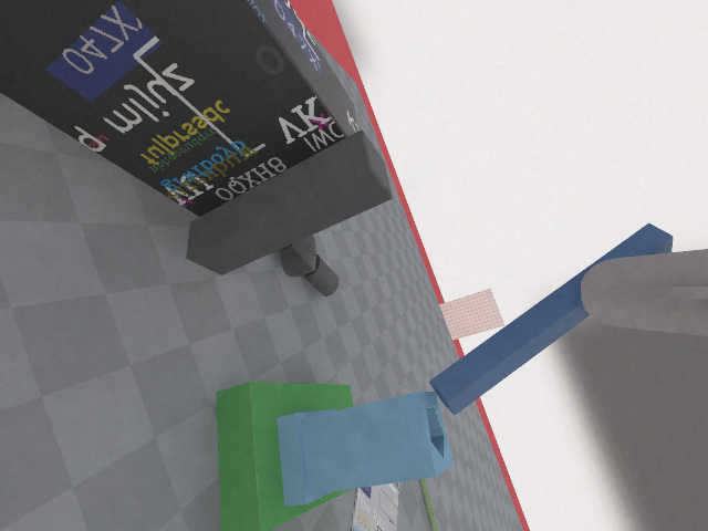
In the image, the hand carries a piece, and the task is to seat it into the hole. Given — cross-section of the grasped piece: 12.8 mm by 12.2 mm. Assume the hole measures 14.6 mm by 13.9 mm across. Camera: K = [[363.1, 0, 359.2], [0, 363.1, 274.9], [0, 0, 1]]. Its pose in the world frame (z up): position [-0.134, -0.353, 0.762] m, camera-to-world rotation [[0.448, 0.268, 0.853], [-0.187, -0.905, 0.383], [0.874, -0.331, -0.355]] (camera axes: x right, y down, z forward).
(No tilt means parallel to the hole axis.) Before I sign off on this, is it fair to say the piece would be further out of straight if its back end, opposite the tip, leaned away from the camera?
Yes
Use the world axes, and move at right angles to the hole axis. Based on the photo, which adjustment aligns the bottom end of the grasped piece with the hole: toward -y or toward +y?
-y
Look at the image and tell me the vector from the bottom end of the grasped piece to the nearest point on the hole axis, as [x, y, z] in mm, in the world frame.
[-1.7, -8.8, 0.0]
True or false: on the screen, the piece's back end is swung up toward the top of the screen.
True
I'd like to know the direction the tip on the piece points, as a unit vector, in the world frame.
[-0.32, -0.38, -0.87]
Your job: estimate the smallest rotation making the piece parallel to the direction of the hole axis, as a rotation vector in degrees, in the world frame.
[23, -19, 0]
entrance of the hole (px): (436, 429)
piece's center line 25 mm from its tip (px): (504, 349)
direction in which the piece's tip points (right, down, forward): [-0.83, 0.55, -0.11]
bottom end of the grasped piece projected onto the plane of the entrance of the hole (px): (429, 398)
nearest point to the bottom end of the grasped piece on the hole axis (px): (447, 427)
